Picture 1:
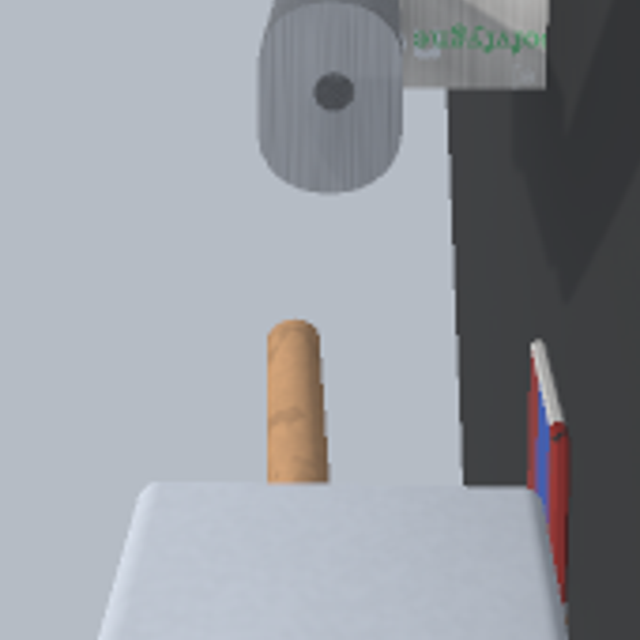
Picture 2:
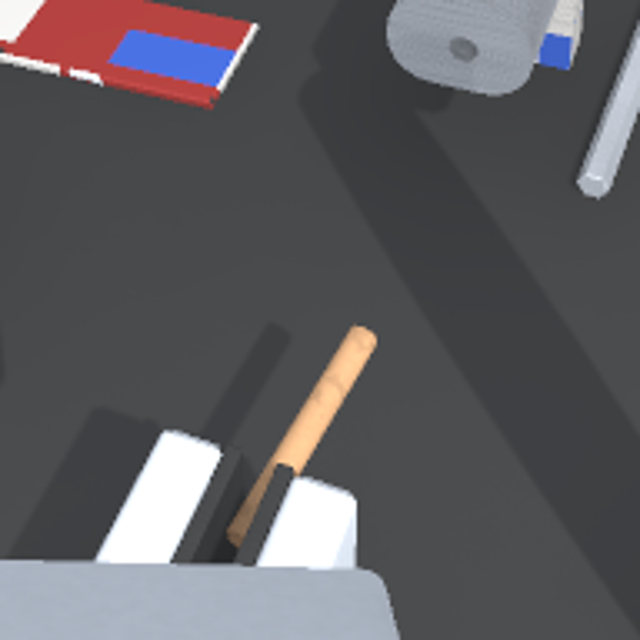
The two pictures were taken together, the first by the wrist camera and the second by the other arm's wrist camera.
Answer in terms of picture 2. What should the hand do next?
Swing the gripped round peg's back end 7 degrees right and 8 degrees to the near side, pivoting on its tip. Move the gripped round peg 3.9 mm left and 2.2 mm to the far side. Then guide it straight in.
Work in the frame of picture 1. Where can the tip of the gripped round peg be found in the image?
(293, 341)
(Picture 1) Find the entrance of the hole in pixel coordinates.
(333, 92)
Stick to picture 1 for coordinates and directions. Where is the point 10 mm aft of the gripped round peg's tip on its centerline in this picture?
(297, 434)
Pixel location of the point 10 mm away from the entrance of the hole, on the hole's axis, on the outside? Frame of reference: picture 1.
(331, 120)
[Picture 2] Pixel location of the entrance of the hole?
(462, 50)
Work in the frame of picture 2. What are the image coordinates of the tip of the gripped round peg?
(363, 336)
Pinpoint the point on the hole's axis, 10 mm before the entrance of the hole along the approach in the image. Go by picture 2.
(447, 84)
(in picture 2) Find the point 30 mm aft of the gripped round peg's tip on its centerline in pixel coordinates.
(261, 505)
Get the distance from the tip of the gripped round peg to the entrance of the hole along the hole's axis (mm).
68.5 mm
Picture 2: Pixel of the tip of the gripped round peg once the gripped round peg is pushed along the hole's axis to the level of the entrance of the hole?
(486, 50)
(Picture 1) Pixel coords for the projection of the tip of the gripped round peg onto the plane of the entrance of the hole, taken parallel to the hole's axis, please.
(326, 62)
